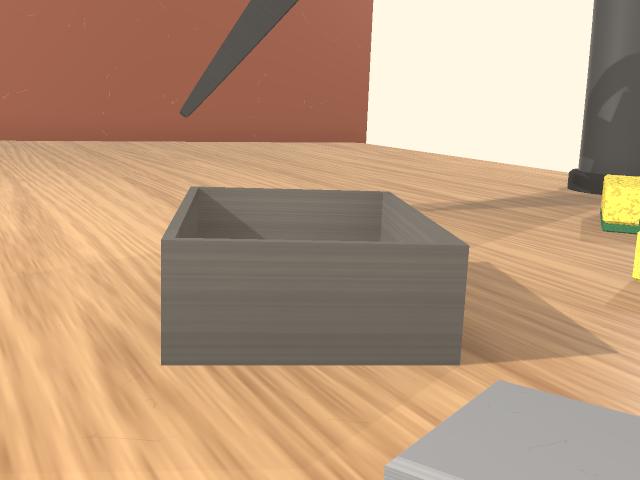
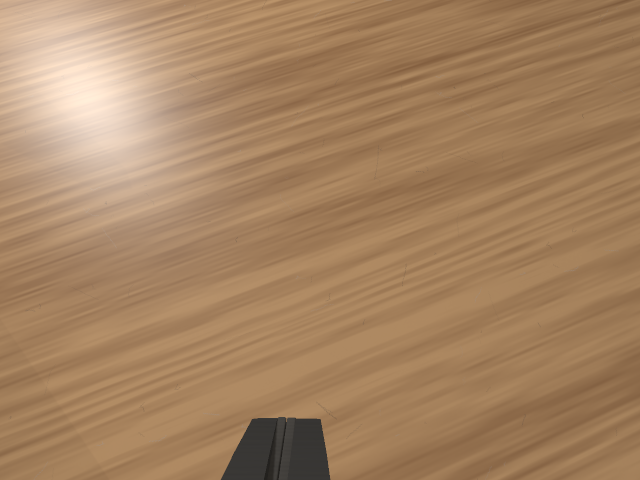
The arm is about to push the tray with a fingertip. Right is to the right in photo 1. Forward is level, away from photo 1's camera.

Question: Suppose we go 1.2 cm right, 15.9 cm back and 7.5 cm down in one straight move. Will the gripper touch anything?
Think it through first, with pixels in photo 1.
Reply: Path of the gripper's tip: [183, 115] to [144, 294]
Height above the table: 7.2 cm to -0.3 cm
After 12.4 cm, a finger hits the tray at [207, 187].
Answer: Yes
